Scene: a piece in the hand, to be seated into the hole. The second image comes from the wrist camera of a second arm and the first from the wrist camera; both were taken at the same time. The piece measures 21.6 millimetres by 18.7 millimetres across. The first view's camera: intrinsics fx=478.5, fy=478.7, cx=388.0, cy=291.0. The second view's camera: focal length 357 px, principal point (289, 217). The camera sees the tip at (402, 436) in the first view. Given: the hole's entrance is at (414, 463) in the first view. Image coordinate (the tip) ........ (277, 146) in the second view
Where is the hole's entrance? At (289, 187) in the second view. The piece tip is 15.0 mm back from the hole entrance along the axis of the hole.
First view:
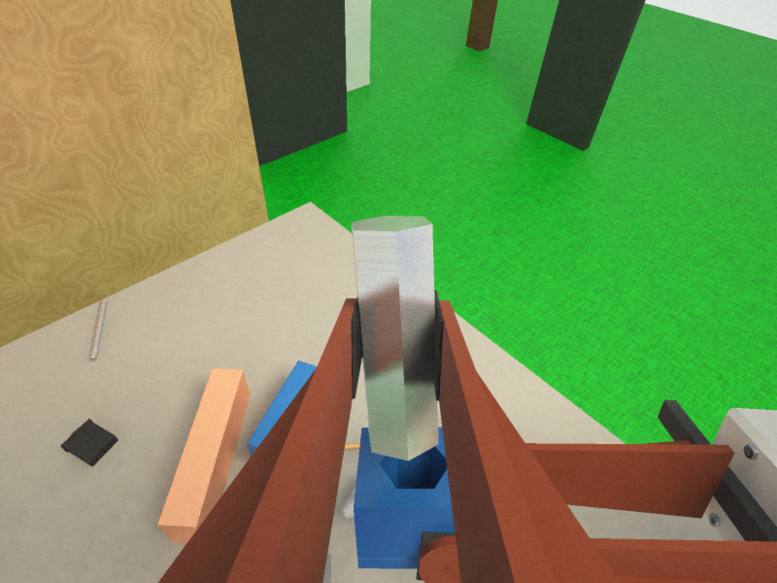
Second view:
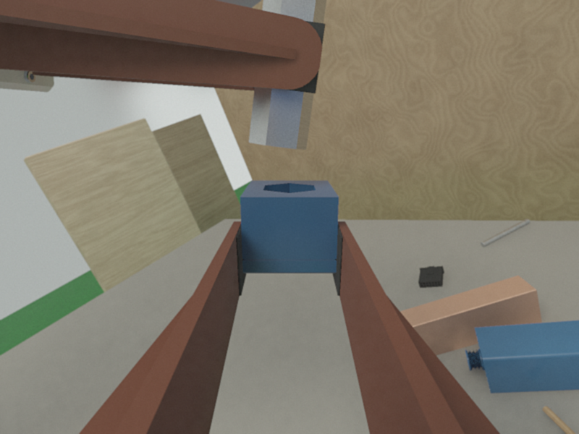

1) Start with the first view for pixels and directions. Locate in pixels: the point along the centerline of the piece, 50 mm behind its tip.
(392, 267)
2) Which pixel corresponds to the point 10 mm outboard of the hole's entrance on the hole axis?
(414, 438)
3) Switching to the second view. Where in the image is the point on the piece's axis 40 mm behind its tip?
(291, 29)
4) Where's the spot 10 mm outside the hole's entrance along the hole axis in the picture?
(289, 160)
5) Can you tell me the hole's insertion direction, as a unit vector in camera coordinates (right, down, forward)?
[0.00, 0.97, 0.25]
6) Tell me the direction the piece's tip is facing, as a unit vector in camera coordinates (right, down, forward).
[-0.13, 0.97, 0.21]
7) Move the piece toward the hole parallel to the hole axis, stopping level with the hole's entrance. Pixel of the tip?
(278, 186)
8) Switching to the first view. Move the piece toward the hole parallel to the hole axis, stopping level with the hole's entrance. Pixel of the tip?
(403, 474)
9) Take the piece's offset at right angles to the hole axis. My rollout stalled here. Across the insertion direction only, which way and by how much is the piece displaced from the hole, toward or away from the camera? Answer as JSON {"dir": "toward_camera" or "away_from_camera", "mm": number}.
{"dir": "toward_camera", "mm": 4}
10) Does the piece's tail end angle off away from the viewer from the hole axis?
Yes
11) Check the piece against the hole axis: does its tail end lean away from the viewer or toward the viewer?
Away
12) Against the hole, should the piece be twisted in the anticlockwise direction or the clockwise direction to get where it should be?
anticlockwise
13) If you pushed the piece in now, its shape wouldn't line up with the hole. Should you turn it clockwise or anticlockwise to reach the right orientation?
Turn it anticlockwise.
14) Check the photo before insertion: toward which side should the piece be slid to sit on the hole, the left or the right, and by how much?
The right, 4 mm
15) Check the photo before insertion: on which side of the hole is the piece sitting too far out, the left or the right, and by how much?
The left, 4 mm
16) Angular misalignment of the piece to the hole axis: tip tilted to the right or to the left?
Right
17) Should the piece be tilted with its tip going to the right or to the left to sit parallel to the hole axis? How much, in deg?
Left, 2°
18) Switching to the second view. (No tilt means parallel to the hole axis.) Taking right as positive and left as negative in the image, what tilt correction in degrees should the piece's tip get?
7°
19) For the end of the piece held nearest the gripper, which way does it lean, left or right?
right
